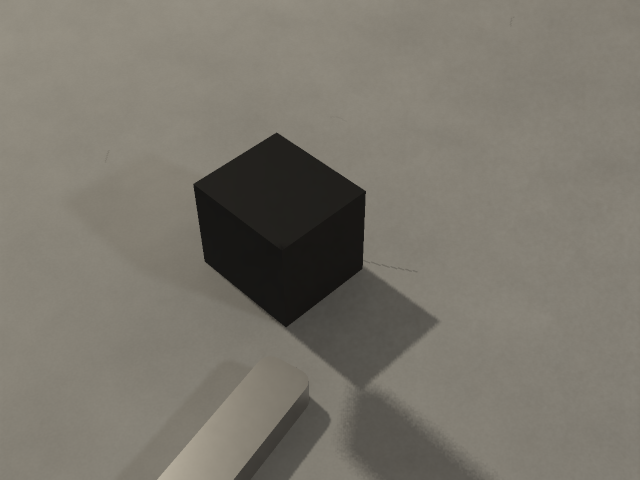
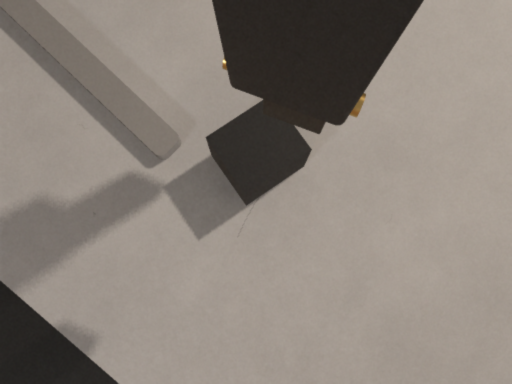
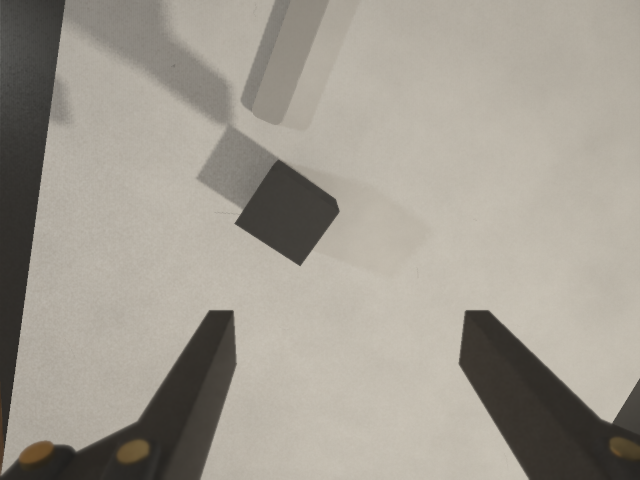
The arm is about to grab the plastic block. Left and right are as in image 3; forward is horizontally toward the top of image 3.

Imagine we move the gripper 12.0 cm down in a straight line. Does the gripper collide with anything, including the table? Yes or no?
Yes
